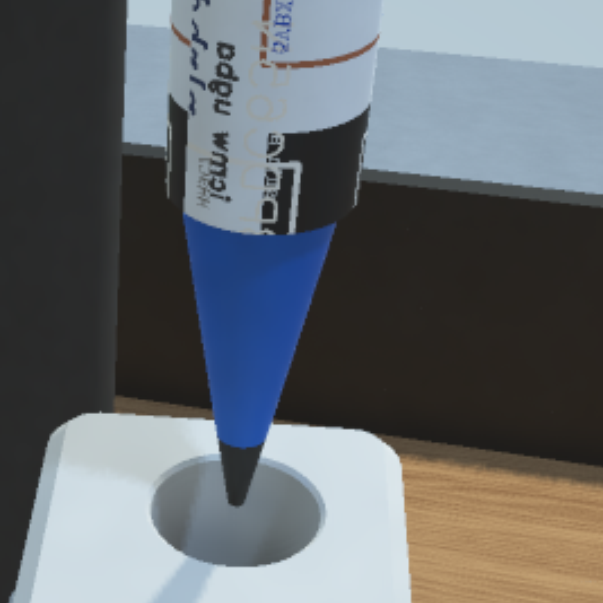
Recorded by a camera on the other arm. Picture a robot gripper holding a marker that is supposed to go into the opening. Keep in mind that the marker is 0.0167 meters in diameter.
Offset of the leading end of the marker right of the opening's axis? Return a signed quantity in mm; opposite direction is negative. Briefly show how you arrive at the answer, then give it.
Leading end at (236, 501), opening at (235, 507)
Gap along the axis ≈ 0.8 mm
Pushed straight in, it lands at (235, 507)
Its miss has a component of 0.0 px right
Scale that way ≈ 9.74 px/mm
Offset = 0.0 / 9.74 = 0.0 mm
So: 0.0

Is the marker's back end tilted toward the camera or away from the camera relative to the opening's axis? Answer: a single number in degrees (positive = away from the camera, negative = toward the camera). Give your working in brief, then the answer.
Leading end at (236, 501)
30 mm back along its center line: (257, 237)
If it were straight, that would be at (257, 237)
The difference has a component of 0.0 px away from the camera
At about 5.58 px/mm, that's 0.0 / 5.58 = 0.0 mm
Its back end leans asin(0.0 / 30) = 0° that way
So: 0

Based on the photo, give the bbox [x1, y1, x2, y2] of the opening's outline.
[150, 455, 320, 563]

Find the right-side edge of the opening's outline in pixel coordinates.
(321, 514)

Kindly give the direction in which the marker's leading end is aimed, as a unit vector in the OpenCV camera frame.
[-0.02, 0.73, 0.68]

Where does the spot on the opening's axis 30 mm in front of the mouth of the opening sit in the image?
(257, 245)
